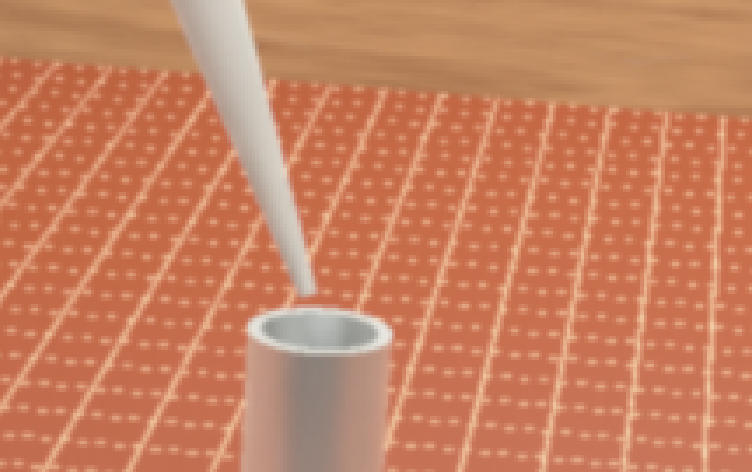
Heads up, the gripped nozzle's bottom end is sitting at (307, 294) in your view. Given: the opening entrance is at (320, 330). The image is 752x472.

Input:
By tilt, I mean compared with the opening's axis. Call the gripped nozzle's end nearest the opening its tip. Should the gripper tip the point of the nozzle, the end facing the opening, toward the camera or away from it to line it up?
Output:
Away from it
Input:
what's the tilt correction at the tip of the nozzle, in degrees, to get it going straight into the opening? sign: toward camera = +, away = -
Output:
-12°
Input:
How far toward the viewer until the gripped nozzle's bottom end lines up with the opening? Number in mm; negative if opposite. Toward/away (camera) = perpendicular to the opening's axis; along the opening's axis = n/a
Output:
-3.5
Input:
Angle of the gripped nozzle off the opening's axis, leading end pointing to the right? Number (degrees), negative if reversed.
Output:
22
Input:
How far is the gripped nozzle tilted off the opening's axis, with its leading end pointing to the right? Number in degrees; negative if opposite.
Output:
22
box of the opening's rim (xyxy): [260, 311, 379, 349]
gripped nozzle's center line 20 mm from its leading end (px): (252, 131)
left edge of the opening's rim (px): (260, 327)
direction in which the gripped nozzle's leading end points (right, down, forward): [0.32, 0.94, 0.05]
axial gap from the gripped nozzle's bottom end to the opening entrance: 5.5 mm
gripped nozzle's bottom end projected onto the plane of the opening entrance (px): (305, 339)
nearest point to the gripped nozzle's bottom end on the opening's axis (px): (322, 286)
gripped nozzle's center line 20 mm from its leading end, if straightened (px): (316, 128)
